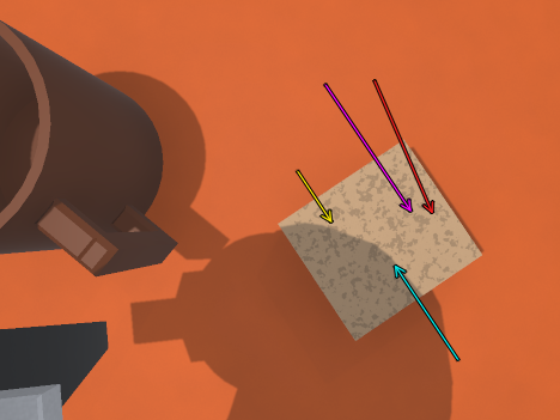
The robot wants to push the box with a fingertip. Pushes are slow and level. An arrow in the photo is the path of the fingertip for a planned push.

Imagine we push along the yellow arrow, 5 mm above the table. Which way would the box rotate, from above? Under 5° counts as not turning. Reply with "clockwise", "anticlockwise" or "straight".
anticlockwise
